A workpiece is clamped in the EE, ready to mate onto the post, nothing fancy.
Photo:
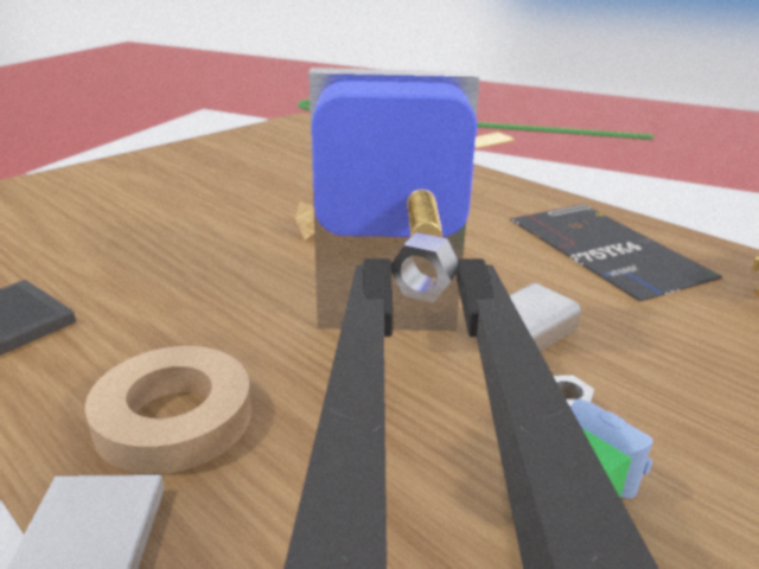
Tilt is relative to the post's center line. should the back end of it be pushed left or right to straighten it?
right
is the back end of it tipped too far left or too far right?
left
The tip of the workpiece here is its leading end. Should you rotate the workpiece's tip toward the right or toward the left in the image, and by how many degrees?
Toward the left, 25.9°
